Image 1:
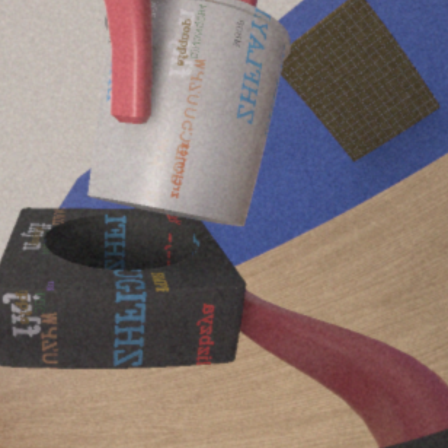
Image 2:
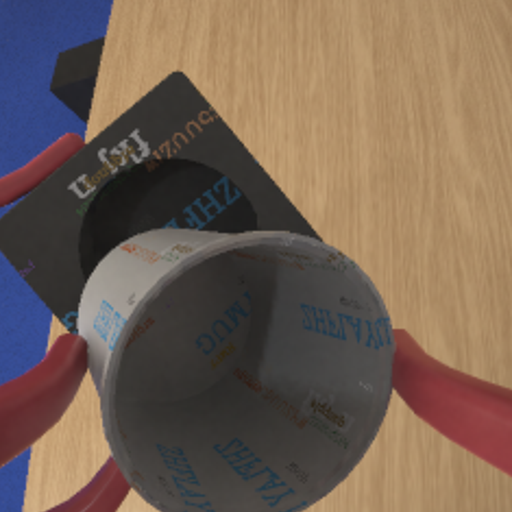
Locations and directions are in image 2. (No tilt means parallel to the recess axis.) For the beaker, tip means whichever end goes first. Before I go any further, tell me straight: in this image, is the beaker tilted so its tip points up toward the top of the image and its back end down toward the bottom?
No
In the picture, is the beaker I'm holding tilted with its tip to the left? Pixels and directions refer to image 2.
Yes
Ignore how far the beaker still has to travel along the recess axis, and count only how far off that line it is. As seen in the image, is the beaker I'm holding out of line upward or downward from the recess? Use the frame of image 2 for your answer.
downward
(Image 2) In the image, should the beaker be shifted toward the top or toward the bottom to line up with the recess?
Toward the top
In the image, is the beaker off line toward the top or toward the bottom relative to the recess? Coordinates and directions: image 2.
Toward the bottom
